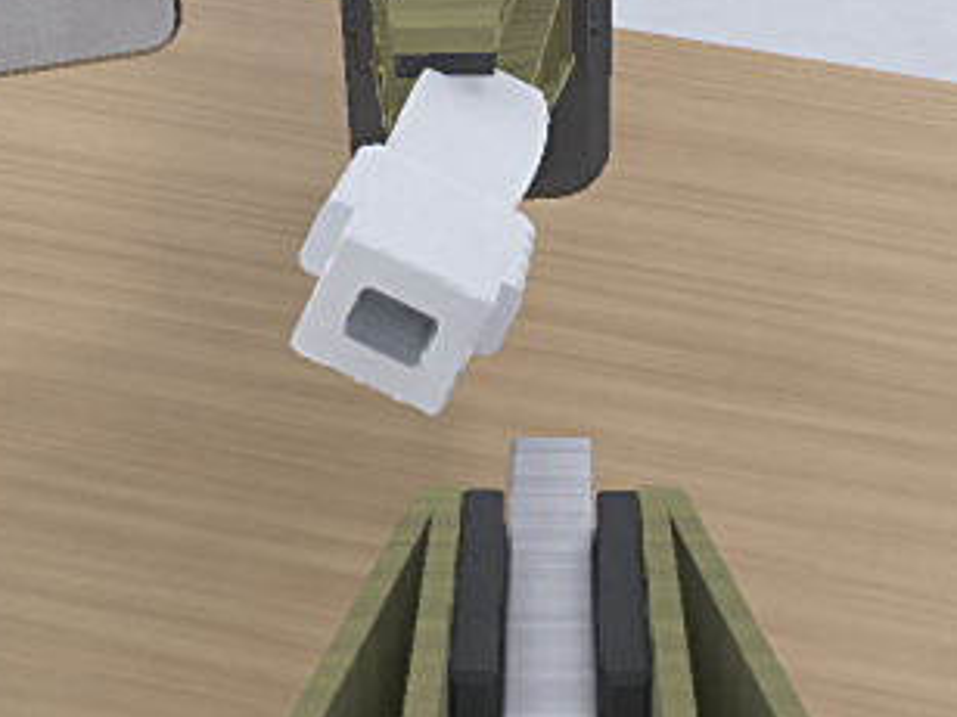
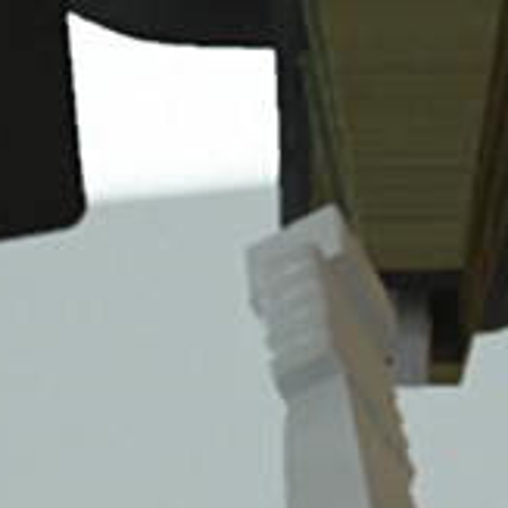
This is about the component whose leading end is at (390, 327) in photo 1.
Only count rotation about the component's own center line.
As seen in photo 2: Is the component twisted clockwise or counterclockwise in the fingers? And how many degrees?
27° counterclockwise
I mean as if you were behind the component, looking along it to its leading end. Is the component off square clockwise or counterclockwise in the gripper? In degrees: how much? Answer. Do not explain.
27° counterclockwise
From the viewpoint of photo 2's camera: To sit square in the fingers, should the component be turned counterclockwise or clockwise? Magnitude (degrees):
27° clockwise
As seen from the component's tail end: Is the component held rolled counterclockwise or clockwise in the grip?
counterclockwise
